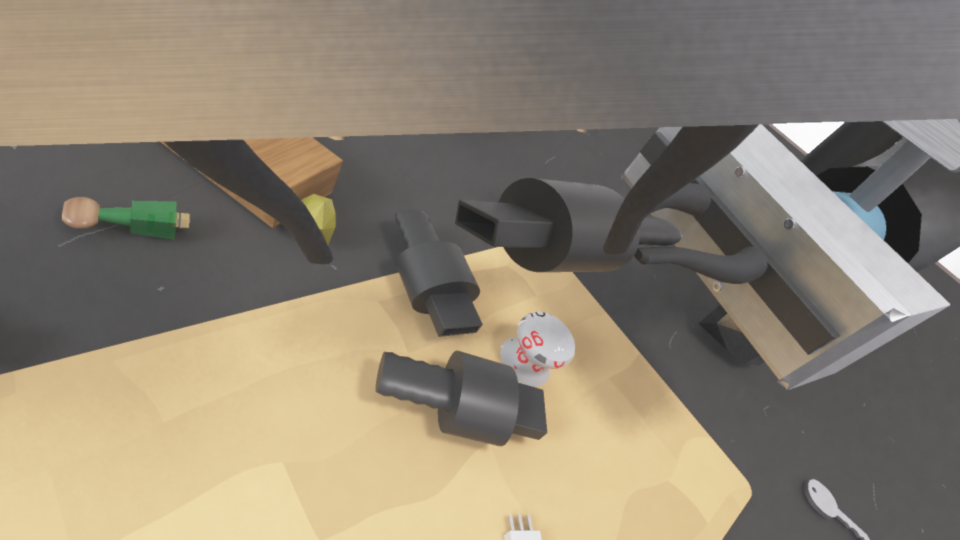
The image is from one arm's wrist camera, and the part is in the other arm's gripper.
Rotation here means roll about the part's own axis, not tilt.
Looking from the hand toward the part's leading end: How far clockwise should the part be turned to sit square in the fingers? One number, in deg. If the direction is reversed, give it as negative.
-30
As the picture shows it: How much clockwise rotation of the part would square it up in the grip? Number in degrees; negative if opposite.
30
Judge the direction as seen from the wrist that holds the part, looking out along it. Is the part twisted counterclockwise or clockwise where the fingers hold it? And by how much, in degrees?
clockwise, 30°
